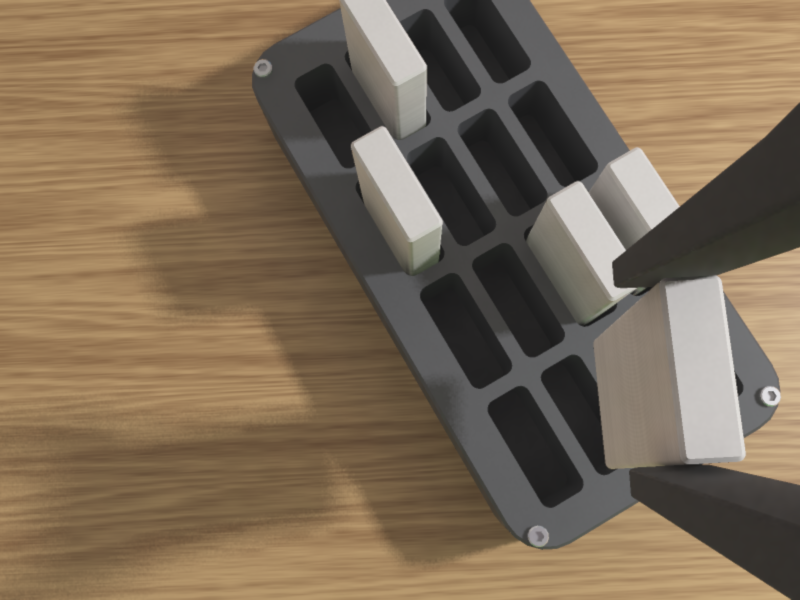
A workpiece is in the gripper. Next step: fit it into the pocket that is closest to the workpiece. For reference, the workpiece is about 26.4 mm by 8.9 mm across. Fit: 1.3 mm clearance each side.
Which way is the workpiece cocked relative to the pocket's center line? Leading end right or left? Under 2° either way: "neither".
neither
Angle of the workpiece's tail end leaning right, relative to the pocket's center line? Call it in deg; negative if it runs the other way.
-1
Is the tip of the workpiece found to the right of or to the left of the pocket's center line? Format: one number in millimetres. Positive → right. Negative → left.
-0.1
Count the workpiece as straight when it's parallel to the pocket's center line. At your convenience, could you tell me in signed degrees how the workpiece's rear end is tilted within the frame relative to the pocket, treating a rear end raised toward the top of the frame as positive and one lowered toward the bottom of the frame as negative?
+2°
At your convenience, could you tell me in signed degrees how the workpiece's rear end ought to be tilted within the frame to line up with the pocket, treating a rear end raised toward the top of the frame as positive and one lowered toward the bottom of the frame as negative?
-2°
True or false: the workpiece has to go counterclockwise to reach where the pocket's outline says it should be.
True.
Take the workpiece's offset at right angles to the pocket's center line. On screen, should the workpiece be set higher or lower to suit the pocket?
lower
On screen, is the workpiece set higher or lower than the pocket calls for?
higher
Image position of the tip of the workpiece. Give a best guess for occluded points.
[620, 401]
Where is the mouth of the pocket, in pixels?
[588, 414]
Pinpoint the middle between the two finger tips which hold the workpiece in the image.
[658, 375]
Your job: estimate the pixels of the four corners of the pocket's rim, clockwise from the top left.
[536, 374], [576, 350], [641, 454], [600, 479]
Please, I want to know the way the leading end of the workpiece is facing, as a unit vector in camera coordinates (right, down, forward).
[0.05, 0.22, 0.97]
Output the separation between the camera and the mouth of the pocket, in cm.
21.0 cm
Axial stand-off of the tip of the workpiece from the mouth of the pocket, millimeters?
Can't tell exactly when looking along the axis: roughly 28 to 50 mm. A look from the side would settle it.
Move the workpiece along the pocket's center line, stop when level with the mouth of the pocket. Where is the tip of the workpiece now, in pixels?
[587, 408]
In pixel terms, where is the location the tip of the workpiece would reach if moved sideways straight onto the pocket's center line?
[621, 408]
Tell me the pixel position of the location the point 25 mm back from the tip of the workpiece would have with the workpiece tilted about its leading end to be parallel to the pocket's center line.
[654, 394]
